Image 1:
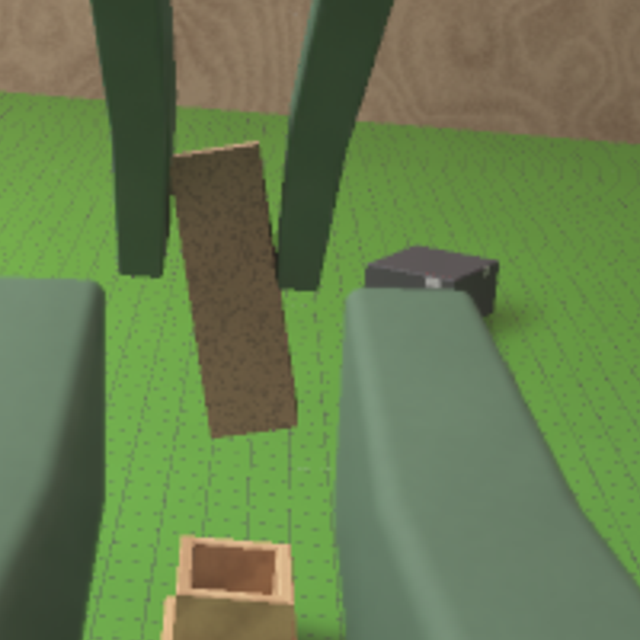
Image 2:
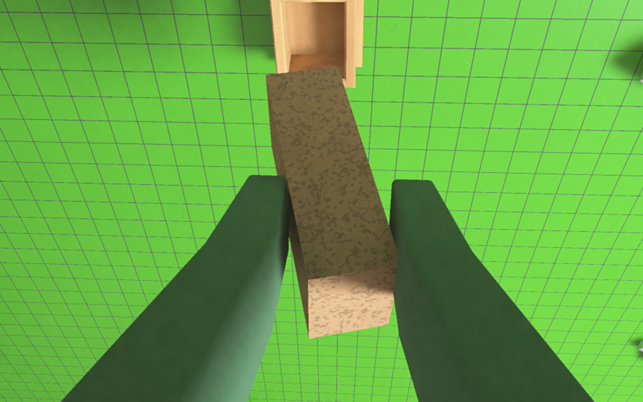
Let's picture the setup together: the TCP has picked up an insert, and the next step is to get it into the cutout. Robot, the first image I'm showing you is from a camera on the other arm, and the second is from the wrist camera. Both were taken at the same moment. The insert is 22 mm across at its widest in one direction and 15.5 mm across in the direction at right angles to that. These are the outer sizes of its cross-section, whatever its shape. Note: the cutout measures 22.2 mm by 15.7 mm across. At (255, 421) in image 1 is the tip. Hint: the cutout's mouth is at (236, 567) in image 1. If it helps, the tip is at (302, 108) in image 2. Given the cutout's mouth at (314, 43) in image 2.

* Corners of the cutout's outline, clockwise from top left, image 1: (195, 541), (276, 548), (279, 594), (192, 587)
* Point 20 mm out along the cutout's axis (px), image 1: (245, 466)
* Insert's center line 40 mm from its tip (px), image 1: (223, 204)
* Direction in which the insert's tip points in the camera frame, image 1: [0.15, 0.98, 0.13]
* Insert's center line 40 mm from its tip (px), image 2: (340, 257)
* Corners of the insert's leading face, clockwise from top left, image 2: (265, 74), (337, 66), (334, 137), (271, 146)
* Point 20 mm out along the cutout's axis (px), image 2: (310, 87)
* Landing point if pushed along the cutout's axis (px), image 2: (309, 42)
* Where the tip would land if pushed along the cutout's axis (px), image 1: (242, 568)
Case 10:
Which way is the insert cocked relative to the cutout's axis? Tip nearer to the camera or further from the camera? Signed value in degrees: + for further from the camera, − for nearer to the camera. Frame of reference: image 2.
-6
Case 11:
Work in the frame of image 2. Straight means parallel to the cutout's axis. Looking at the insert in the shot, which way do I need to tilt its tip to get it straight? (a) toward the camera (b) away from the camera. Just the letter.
b
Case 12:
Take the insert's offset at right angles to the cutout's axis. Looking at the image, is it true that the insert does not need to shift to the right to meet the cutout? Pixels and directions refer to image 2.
No
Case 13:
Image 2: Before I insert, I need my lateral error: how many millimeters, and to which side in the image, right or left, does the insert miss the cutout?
1.2 mm, left
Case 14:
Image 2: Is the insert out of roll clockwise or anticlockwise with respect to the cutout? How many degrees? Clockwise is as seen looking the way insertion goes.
Clockwise, 2°
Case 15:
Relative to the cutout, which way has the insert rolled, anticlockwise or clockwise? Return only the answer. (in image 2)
Clockwise
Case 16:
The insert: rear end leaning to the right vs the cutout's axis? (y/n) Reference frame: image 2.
Yes
